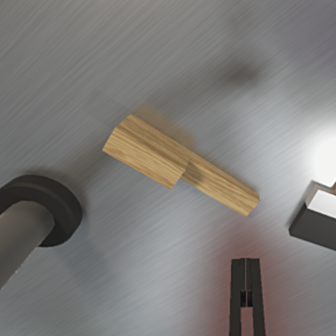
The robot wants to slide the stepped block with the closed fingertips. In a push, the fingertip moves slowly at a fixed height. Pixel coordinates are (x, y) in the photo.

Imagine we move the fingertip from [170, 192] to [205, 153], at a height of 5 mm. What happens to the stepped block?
It slides, and turns counterclockwise by about 35° (seen from above).
